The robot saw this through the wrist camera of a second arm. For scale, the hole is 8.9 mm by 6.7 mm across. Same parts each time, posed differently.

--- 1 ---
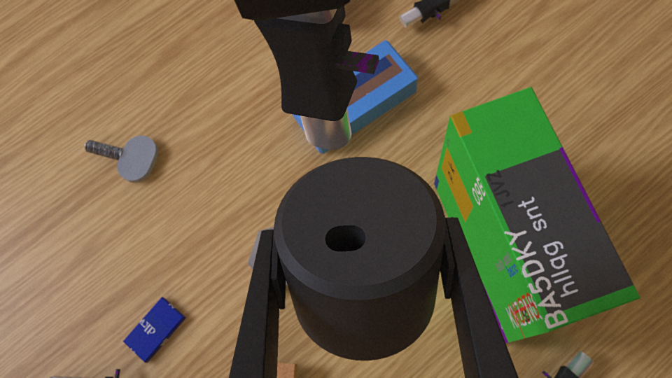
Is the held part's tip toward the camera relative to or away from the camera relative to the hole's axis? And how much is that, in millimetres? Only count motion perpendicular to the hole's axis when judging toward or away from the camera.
Away, 4.3 mm

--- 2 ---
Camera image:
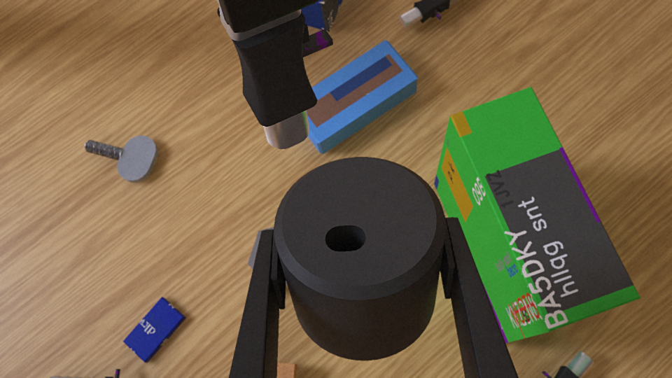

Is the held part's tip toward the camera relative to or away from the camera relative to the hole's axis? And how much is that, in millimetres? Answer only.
Away, 9.1 mm

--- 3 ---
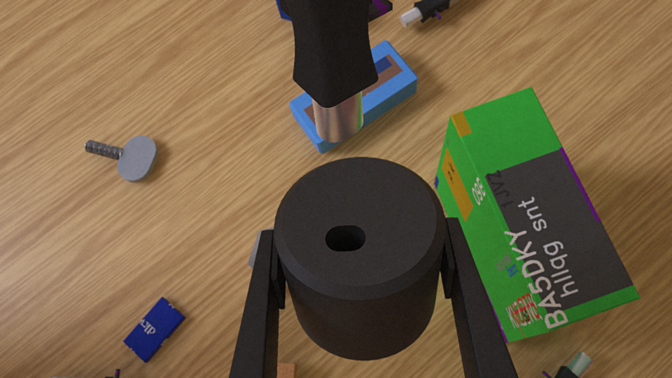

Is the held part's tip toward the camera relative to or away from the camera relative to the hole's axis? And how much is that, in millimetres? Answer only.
Away, 1.4 mm

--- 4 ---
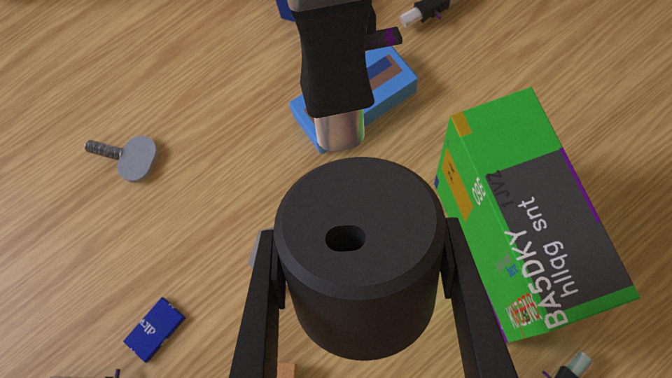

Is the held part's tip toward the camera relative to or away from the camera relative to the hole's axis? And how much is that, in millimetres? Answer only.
Away, 2.0 mm

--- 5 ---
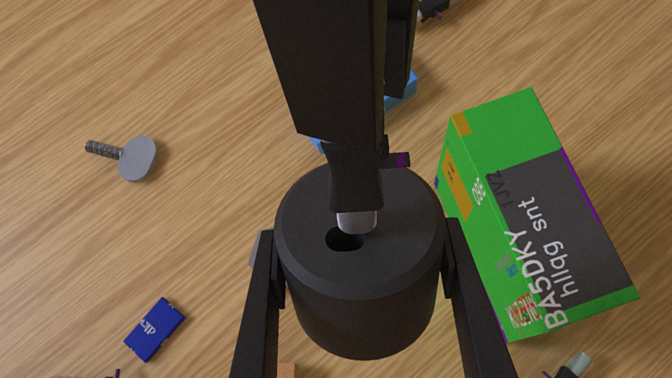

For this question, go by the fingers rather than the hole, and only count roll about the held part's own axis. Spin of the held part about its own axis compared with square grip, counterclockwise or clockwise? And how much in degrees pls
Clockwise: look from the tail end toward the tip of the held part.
Counterclockwise, 23°

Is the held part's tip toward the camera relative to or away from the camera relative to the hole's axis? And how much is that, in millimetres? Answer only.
Away, 2.2 mm
